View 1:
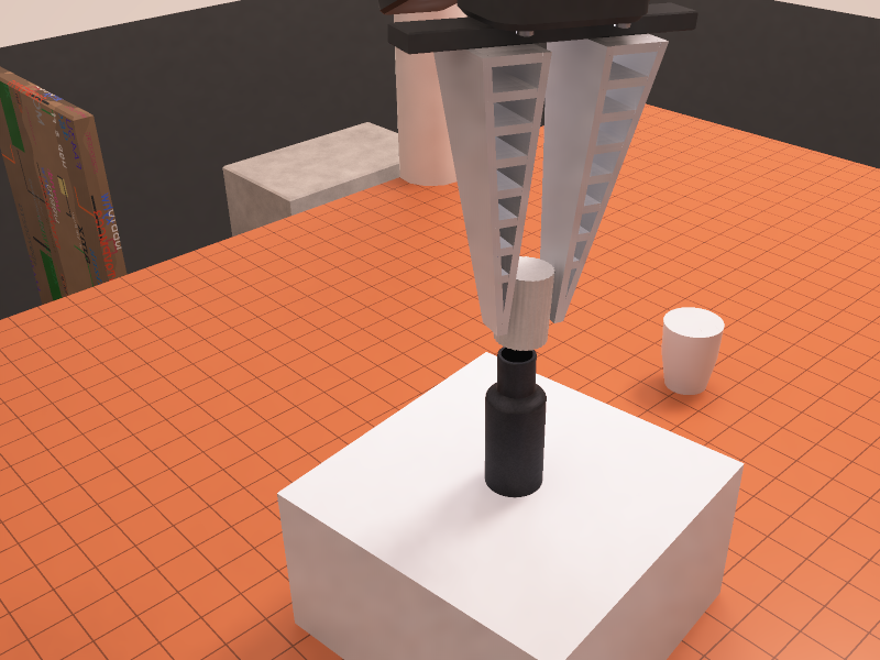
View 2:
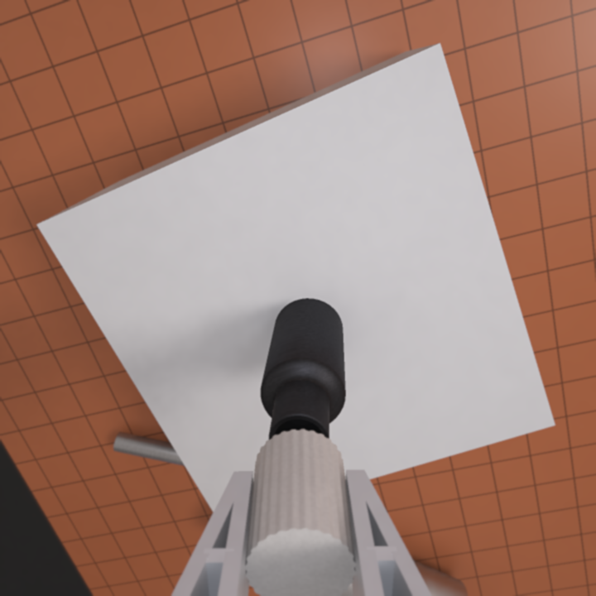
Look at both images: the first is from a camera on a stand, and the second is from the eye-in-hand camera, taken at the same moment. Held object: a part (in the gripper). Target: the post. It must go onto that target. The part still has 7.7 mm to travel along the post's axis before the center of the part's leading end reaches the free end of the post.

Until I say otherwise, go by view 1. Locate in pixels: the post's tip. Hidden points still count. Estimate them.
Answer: (517, 353)
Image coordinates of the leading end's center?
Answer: (520, 336)
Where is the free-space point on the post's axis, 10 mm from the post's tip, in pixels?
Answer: (517, 330)
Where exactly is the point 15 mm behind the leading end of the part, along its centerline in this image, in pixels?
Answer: (523, 300)
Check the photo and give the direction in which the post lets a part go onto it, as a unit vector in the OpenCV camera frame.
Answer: [0.02, 0.85, 0.52]
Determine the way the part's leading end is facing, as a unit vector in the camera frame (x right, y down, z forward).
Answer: [-0.04, 0.87, 0.50]
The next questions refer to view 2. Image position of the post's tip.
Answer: (298, 440)
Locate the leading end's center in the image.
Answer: (299, 465)
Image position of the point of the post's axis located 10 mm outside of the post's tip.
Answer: (296, 468)
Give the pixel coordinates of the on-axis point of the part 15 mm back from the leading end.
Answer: (299, 516)
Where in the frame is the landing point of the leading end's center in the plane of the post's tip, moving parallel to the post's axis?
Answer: (301, 443)
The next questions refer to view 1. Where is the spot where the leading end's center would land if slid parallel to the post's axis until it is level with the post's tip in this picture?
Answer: (519, 354)
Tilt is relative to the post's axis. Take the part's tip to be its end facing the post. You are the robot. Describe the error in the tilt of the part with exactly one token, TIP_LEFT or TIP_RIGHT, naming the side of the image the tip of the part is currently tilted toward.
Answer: TIP_LEFT
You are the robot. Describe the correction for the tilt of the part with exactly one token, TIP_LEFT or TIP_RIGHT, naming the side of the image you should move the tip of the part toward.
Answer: TIP_RIGHT
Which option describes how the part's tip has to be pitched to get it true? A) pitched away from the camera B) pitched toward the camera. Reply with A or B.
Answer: A
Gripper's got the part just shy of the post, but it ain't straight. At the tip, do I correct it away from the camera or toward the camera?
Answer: Away
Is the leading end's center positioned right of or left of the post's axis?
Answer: right
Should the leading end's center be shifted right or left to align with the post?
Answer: left
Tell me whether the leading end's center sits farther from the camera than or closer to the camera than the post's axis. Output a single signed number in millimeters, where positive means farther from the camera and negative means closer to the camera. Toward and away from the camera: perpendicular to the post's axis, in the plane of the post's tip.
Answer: -0.6
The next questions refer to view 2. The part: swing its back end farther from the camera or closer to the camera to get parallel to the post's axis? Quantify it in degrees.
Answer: 0 degrees
